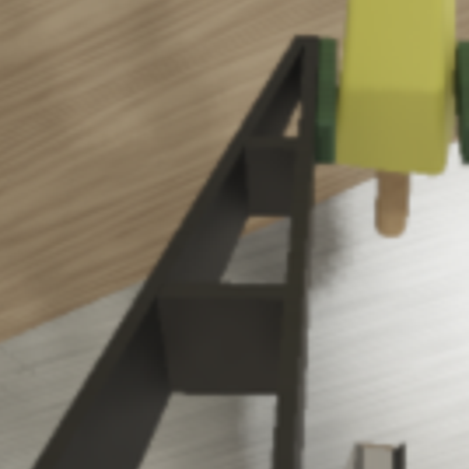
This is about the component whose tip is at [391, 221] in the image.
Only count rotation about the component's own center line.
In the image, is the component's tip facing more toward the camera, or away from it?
Away
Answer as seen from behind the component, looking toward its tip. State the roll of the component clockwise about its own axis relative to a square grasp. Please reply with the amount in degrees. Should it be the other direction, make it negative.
9.9
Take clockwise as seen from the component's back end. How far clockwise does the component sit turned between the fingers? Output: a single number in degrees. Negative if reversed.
9.9
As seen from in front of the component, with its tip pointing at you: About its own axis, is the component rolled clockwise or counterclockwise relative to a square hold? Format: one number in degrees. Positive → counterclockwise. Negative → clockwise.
9.9
